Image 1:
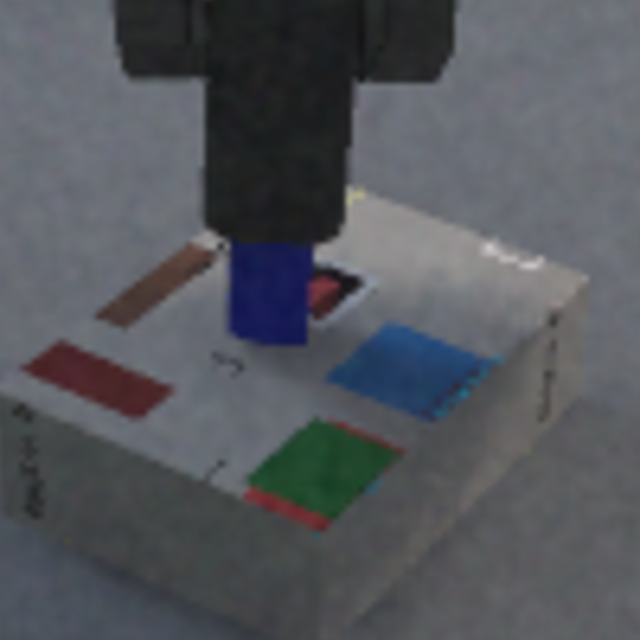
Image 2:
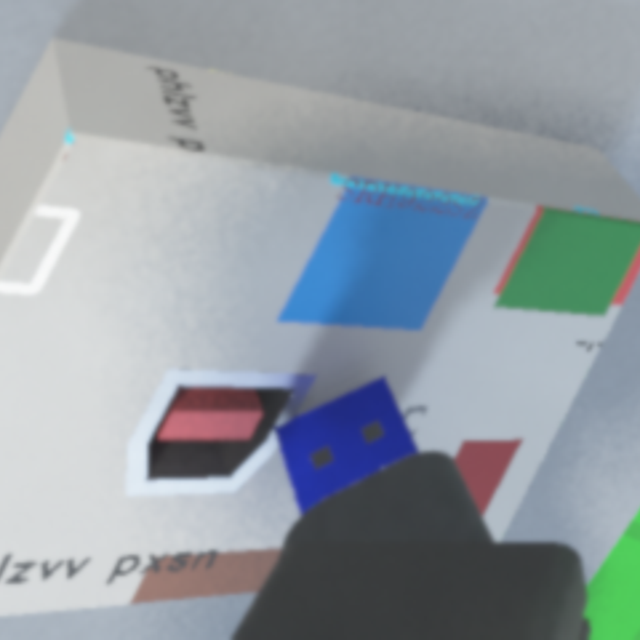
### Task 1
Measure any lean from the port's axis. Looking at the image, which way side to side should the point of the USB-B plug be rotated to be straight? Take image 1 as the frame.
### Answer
Right
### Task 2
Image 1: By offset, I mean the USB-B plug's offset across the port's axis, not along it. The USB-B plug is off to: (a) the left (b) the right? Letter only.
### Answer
a
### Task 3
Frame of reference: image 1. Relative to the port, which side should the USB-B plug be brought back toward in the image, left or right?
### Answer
Right
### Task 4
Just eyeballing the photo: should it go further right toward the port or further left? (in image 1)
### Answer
It should go further right.
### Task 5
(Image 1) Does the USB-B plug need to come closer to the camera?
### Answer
No.
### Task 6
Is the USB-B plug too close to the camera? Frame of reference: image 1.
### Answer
Yes.
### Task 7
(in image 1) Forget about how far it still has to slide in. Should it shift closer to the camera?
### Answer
No
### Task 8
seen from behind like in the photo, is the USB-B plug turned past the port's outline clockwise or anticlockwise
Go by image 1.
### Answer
anticlockwise
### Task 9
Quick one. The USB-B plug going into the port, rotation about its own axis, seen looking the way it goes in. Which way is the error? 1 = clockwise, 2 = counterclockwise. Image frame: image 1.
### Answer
2
